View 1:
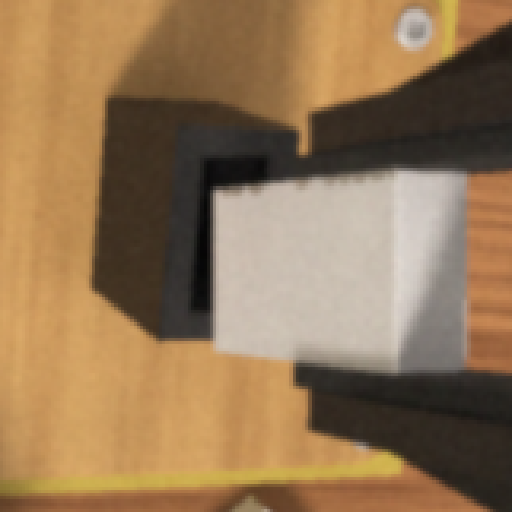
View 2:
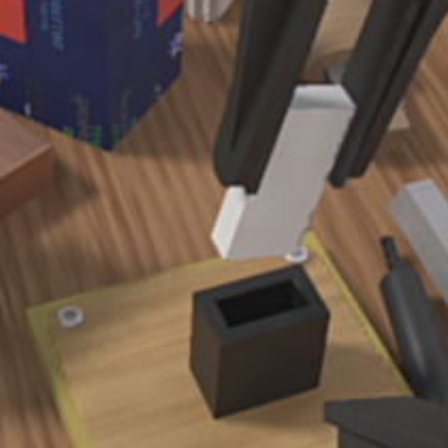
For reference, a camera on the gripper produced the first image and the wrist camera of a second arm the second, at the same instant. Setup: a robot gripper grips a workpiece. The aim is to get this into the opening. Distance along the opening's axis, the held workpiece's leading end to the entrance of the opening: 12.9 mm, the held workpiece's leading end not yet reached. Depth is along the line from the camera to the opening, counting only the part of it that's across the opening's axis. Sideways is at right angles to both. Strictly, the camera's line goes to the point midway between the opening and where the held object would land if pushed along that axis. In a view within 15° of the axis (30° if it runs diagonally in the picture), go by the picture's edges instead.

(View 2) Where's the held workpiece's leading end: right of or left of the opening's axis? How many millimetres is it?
3 mm left
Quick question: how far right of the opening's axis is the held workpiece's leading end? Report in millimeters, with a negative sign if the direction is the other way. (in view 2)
-3
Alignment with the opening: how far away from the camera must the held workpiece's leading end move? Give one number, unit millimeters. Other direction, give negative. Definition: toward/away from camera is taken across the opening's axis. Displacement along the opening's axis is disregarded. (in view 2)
-3
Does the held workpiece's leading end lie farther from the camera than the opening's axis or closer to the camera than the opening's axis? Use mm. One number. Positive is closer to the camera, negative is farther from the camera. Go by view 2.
-3
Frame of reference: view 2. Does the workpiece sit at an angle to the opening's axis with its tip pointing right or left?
Left
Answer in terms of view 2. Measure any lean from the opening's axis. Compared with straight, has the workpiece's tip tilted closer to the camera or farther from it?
Closer to the camera.
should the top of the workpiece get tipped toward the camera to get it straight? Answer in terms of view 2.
yes
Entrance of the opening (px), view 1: (231, 236)
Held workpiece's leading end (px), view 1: (243, 271)
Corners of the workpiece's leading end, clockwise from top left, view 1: (214, 190), (273, 192), (273, 350), (213, 351)
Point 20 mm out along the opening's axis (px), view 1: (309, 278)
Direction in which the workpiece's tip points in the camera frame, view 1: [-0.36, 0.01, 0.93]
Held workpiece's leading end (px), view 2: (254, 245)
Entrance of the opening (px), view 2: (261, 301)
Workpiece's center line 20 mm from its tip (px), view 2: (283, 169)
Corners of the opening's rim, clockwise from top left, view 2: (215, 298), (292, 277), (308, 303), (229, 326)
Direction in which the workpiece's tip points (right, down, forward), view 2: [-0.26, 0.76, 0.60]
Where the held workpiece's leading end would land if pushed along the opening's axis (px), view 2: (250, 288)
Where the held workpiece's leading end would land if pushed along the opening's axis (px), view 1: (197, 244)
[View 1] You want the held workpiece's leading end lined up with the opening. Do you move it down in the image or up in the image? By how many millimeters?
3 mm up
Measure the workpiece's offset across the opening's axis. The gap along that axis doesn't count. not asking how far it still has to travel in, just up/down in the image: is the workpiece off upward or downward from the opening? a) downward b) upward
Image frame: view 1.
a
